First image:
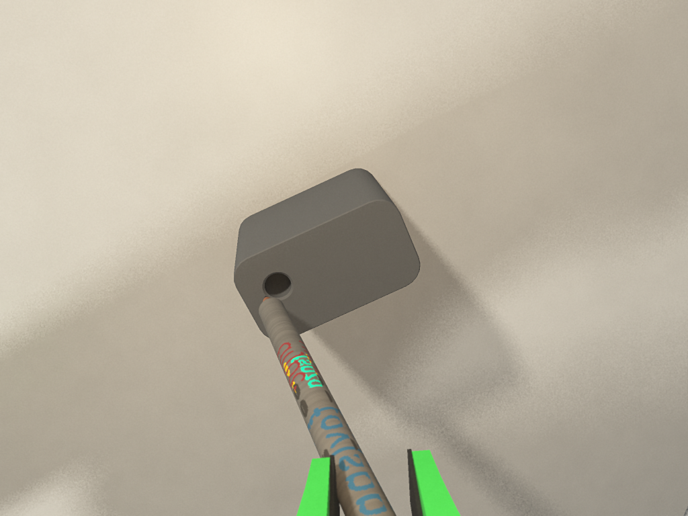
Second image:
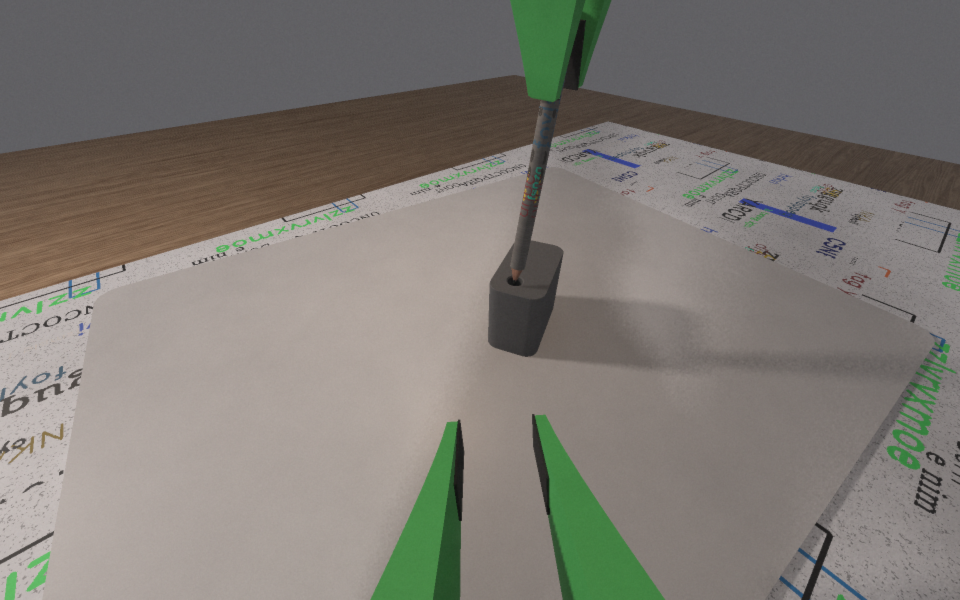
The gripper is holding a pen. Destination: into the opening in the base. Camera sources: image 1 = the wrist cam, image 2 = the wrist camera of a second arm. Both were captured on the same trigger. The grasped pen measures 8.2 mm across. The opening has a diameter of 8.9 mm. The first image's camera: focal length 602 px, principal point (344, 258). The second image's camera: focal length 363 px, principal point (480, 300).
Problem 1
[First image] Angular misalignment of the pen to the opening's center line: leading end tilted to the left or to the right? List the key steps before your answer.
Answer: Leading end at (265, 297)
50 mm back along its center line: (301, 371)
If it were straight, that would be at (266, 378)
The difference has a component of 35.0 px to the right
At about 3.95 px/mm, that's 35.0 / 3.95 = 8.9 mm
Its back end leans asin(8.9 / 50) = 10° that way, so its leading end points to the left
=> Left

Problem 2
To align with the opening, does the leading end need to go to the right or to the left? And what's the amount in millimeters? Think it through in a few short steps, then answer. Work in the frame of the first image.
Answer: Leading end at (265, 297), opening at (278, 286)
Gap along the axis ≈ 2.0 mm
Pushed straight in, it lands at (265, 294)
Its miss has a component of 12.9 px to the left
Scale that way ≈ 3.03 px/mm
Offset = 12.9 / 3.03 = 4.3 mm
=> Right, 4.3 mm

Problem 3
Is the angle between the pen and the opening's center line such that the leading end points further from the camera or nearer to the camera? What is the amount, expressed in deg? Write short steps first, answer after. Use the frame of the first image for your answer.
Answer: Leading end at (265, 297)
50 mm back along its center line: (301, 371)
If it were straight, that would be at (266, 378)
The difference has a component of 3.3 px nearer to the camera
At about 3.41 px/mm, that's 3.3 / 3.41 = 1.0 mm
Its back end leans asin(1.0 / 50) = 1° that way, so its leading end points further from the camera
=> Further, 1°

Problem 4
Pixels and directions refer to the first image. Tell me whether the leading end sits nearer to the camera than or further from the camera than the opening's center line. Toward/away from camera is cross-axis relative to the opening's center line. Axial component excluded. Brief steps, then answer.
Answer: The first image: leading end at (265, 297), opening at (278, 286)
The second image: leading end at (514, 283), opening at (515, 280)
Let g be the gap along the axis, d the offset away from the first image's camera, and s the offset to the right in the first image
s ≈ -4.2 mm
In the first image it looks 3.3 mm out along the axis: 0.4 g + 0.92 d + 0.02 s = 3.3
In the second image it looks -1.5 mm out along the axis: 0.8 g - 0.38 d + 0.47 s = -1.5
Solving: g = 1.9 mm, d = 2.8 mm
=> Further
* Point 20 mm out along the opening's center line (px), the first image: (279, 312)
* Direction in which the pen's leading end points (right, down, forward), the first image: [-0.30, -0.32, 0.90]
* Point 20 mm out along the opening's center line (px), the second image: (517, 251)
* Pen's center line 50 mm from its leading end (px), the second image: (531, 195)
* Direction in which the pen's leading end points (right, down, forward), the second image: [-0.12, 0.84, 0.54]
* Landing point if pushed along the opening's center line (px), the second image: (514, 286)

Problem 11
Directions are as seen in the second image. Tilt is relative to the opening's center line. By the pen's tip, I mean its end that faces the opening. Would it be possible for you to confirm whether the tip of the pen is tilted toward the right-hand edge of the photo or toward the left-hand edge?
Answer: It is tilted toward the left-hand edge.
